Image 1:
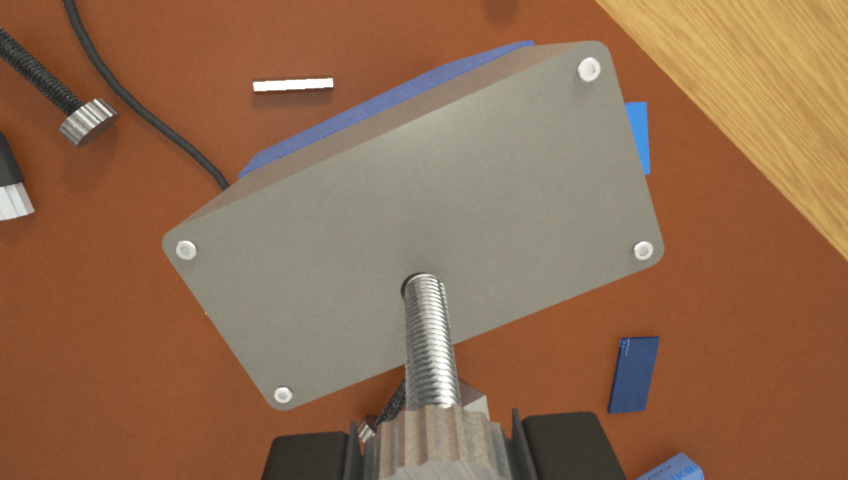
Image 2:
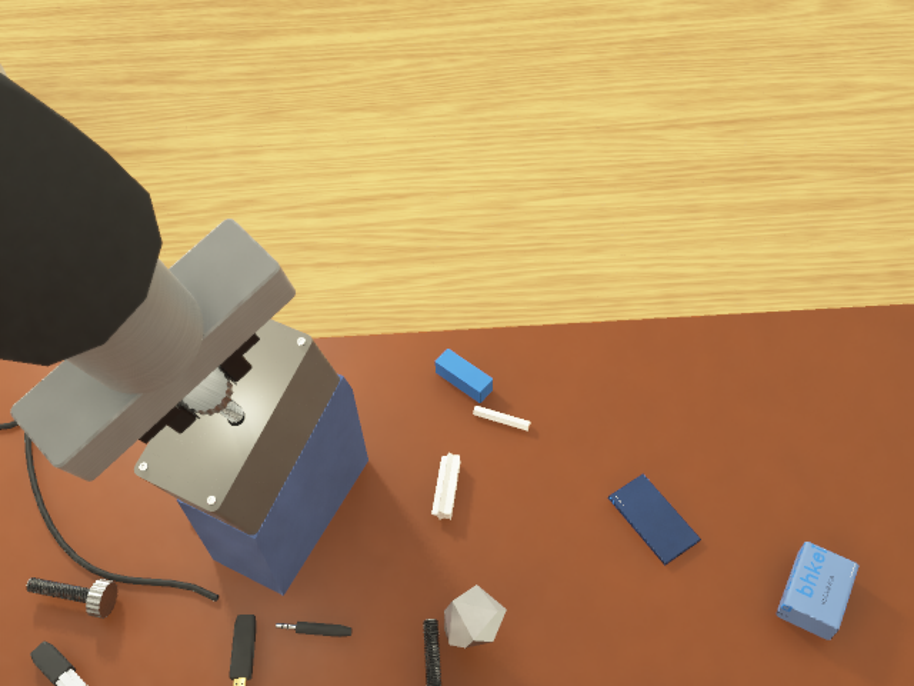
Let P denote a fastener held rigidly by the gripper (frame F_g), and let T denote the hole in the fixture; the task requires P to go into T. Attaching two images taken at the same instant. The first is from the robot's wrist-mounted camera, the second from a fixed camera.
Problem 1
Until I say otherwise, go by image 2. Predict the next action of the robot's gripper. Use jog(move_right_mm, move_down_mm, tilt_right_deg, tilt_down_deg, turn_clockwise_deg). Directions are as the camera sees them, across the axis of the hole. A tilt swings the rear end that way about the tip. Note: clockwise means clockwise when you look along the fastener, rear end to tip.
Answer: jog(0.1, 1.5, -5, -6, 0)
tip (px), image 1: (424, 289)
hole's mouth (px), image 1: (421, 291)
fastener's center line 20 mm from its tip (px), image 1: (428, 344)
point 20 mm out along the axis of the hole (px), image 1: (424, 334)
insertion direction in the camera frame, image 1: [-0.04, -0.34, 0.94]
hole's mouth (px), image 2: (236, 417)
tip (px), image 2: (235, 413)
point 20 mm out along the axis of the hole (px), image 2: (222, 405)
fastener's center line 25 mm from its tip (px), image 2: (222, 402)
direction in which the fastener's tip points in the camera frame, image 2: [0.05, 0.30, 0.95]
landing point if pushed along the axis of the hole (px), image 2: (236, 414)
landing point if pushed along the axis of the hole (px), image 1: (424, 286)
